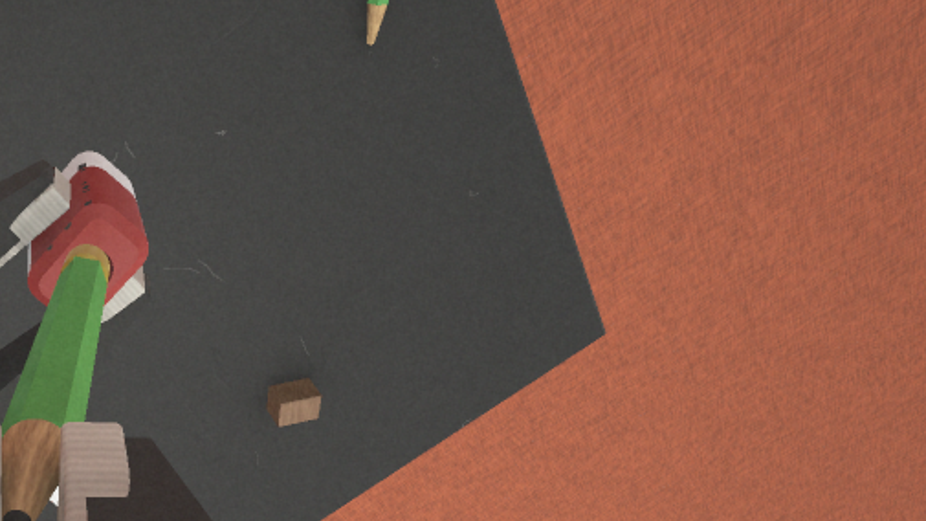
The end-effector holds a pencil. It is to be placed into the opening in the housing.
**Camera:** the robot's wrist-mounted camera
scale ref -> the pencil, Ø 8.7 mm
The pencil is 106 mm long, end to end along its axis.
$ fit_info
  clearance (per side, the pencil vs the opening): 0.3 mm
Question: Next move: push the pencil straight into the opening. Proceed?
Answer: Not yet. Tilt the pencil's back end 5° right and 11° away from the camera, pivoting on its leading end. Shift the pencil 1 mm right and 5 mm away from the camera. Then guide it straight in.

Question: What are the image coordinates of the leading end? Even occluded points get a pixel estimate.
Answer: (87, 266)

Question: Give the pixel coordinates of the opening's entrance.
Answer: (90, 269)

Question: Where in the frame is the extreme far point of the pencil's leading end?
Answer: (89, 283)

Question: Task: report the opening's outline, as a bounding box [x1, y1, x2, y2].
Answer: [67, 247, 113, 291]

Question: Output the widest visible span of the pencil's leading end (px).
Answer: 35

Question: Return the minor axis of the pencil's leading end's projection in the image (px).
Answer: 35

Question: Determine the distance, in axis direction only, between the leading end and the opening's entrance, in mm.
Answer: 9

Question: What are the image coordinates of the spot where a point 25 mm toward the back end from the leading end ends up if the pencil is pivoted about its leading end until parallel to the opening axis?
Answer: (94, 324)

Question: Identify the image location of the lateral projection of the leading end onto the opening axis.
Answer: (92, 288)

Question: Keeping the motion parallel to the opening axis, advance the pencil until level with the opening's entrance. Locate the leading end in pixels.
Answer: (84, 248)
